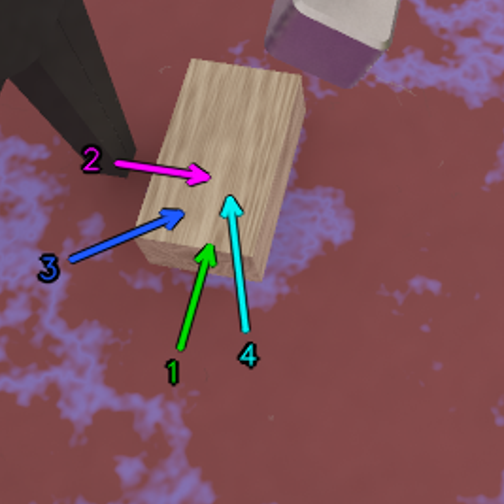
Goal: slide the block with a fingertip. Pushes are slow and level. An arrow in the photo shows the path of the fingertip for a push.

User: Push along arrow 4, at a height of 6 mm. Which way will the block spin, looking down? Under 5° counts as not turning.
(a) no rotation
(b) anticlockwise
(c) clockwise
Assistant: a
